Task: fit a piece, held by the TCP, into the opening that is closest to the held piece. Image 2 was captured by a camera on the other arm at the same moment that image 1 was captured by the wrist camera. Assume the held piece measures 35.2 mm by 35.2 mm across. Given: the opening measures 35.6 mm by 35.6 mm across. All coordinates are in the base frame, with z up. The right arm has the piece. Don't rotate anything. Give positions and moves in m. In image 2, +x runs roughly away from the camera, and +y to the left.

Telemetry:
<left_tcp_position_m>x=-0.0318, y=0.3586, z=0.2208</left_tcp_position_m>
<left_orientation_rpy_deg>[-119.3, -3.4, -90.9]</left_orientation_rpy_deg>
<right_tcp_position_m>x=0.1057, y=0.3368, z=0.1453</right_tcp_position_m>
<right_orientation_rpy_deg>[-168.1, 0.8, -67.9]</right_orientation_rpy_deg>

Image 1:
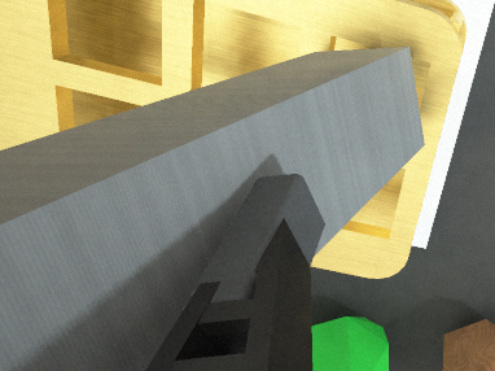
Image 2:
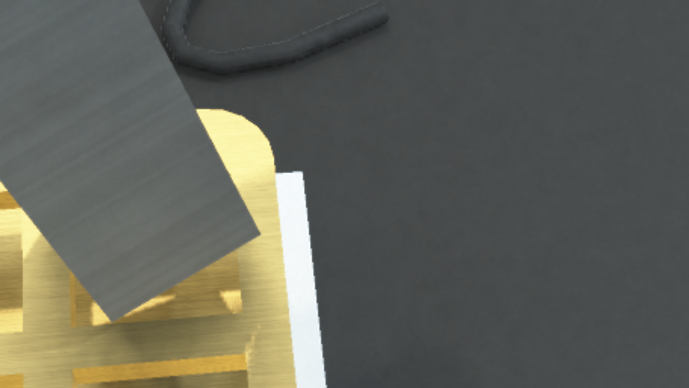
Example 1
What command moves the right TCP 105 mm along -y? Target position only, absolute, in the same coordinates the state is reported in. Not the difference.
x=0.1057, y=0.2318, z=0.1453
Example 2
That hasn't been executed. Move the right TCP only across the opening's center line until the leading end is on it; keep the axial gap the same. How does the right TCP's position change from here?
x=-0.0018, y=0.0009, z=0.0000
